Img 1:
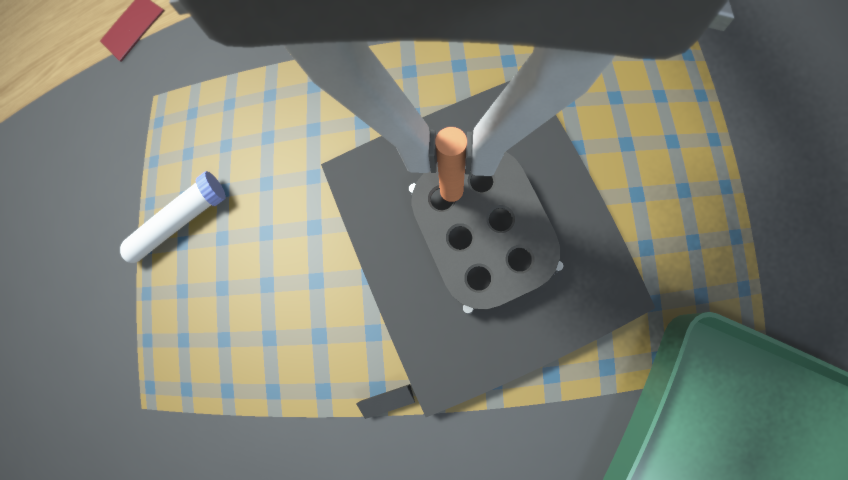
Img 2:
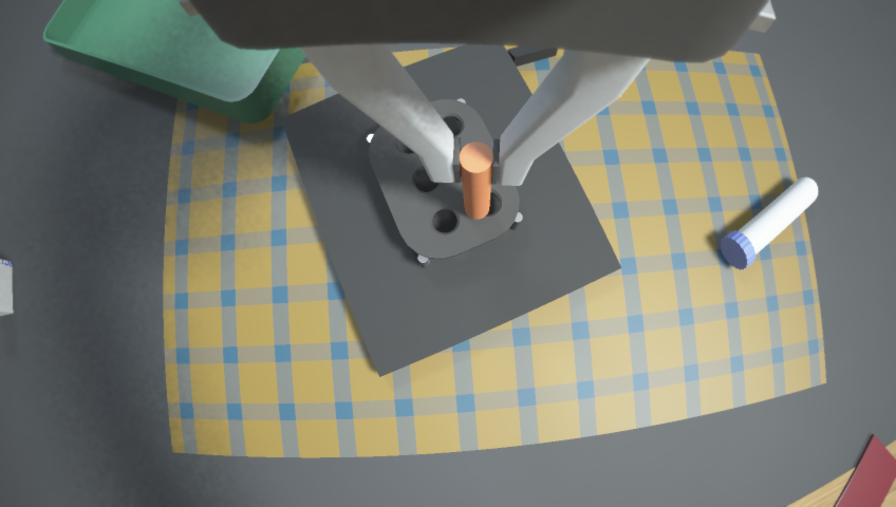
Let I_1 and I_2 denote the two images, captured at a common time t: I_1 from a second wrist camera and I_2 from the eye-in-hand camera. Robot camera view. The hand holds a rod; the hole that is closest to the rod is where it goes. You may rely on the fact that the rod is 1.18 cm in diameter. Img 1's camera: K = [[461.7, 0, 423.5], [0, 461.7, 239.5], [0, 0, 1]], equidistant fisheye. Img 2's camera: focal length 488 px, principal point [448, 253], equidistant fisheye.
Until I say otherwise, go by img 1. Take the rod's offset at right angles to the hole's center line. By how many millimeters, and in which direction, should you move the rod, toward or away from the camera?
2 mm toward the camera

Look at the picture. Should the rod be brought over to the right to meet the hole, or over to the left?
left

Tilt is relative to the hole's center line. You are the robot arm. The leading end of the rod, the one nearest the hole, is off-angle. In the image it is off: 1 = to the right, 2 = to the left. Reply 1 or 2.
2
